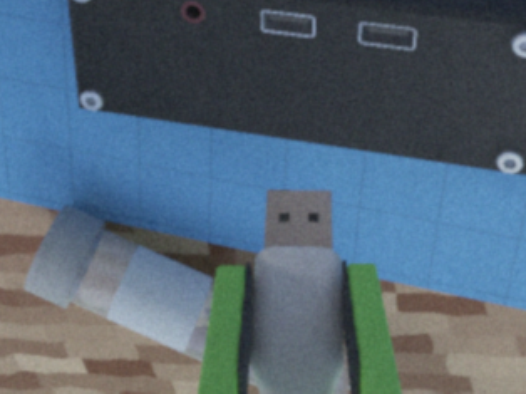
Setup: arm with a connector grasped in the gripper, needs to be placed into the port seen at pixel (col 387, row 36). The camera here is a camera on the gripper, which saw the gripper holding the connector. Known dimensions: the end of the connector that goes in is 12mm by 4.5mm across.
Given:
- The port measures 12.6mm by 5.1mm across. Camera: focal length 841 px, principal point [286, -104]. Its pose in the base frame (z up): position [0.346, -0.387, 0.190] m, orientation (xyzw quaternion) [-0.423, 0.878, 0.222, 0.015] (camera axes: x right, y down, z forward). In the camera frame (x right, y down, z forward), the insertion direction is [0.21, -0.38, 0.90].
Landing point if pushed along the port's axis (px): [343, 42]

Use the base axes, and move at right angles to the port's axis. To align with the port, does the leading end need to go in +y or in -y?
-y

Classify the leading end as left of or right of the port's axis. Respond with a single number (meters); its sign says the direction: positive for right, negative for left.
-0.0096

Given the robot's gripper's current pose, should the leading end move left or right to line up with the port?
Right
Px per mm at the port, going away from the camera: 3.6
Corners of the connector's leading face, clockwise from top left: [266, 188], [332, 189], [332, 203], [267, 202]
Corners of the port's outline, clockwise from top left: [361, 23], [414, 30], [413, 48], [360, 42]

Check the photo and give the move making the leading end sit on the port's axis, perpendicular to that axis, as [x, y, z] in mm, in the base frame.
[-4.3, -9.9, 0.0]

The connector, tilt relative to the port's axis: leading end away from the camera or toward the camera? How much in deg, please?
Toward, 13 deg

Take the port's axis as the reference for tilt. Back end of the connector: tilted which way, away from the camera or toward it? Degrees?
Away from the camera, 13°
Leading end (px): [299, 196]

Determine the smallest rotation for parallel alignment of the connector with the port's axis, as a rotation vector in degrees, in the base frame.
[2, 18, 0]

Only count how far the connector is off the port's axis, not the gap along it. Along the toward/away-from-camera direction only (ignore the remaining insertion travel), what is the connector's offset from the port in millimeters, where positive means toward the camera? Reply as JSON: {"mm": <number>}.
{"mm": -4.9}
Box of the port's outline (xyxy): [360, 23, 414, 48]
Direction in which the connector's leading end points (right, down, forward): [0.03, -0.61, 0.79]
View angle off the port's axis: 32 deg
